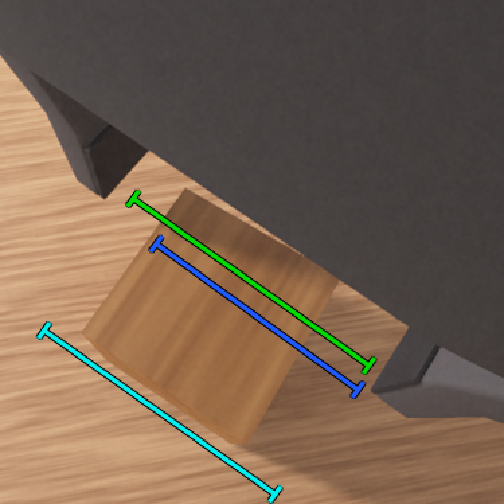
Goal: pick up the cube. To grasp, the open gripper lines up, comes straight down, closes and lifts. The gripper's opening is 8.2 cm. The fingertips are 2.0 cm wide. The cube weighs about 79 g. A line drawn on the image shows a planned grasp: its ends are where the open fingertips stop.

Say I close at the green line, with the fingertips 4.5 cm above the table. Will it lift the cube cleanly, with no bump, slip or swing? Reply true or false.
true
